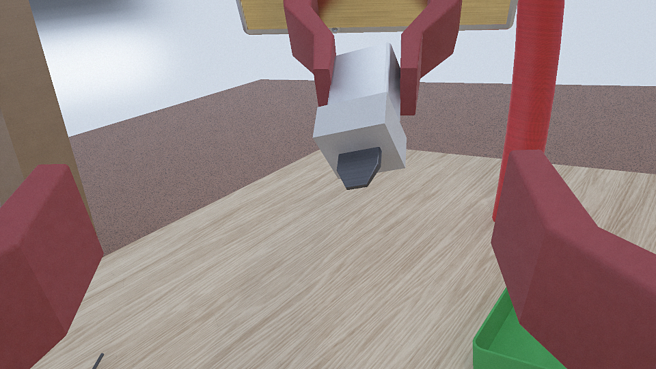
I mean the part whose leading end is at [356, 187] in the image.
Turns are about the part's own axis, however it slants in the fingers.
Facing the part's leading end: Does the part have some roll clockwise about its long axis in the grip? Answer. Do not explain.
no

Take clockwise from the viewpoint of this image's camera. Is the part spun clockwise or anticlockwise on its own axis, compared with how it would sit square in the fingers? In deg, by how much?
anticlockwise, 17.2 deg

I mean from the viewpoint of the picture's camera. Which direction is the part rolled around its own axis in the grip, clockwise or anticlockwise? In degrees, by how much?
anticlockwise, 17.2 deg

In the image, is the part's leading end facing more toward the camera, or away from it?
toward
